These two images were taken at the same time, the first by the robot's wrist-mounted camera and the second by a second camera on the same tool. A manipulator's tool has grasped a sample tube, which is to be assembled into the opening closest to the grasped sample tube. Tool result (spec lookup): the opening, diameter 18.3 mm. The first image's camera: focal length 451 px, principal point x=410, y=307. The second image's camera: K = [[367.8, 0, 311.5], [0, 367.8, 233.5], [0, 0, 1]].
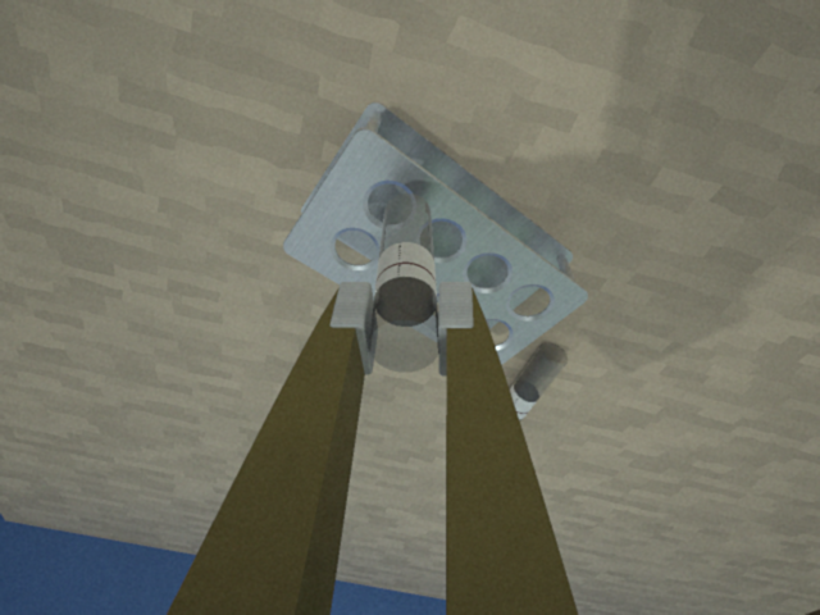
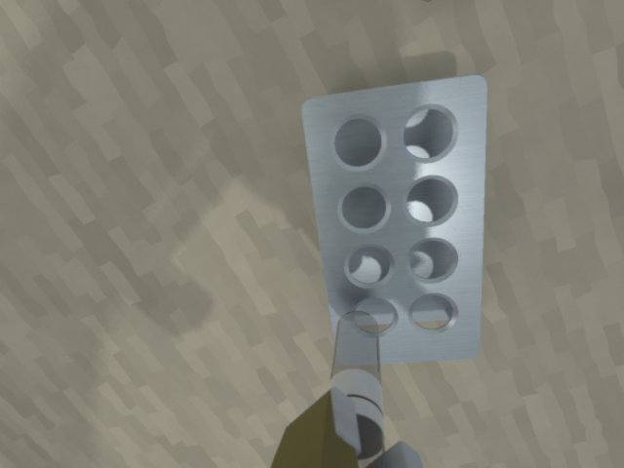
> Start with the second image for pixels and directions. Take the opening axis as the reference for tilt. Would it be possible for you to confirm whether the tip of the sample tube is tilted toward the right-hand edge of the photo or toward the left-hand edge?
It is tilted toward the right-hand edge.
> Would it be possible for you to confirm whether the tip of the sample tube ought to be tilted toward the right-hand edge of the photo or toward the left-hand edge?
It ought to be tilted toward the left-hand edge.
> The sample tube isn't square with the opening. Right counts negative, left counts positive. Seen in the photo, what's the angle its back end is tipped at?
3°
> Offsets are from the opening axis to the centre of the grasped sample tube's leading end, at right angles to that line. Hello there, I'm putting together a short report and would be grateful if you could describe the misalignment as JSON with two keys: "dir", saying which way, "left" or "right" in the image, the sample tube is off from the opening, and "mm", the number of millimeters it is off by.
{"dir": "left", "mm": 8}
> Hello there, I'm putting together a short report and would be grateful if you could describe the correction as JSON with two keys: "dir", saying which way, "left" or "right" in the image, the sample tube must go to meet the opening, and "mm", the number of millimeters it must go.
{"dir": "right", "mm": 8}
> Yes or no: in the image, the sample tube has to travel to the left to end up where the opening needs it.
No
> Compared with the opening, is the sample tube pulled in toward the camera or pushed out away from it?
Pulled in
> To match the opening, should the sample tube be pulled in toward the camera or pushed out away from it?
Pushed out
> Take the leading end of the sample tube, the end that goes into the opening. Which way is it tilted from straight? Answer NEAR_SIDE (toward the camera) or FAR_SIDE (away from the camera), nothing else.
FAR_SIDE
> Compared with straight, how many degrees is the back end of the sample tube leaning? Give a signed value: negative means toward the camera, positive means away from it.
-2°
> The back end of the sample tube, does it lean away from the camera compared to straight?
No
